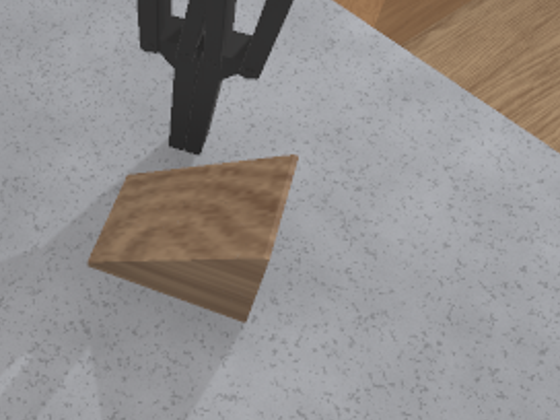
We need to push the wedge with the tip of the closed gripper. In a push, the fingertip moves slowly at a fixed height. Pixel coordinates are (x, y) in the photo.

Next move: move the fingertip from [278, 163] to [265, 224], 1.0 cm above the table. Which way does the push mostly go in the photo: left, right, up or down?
down

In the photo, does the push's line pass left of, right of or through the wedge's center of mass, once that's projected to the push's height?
Right of it

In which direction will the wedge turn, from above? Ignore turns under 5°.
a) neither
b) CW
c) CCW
b
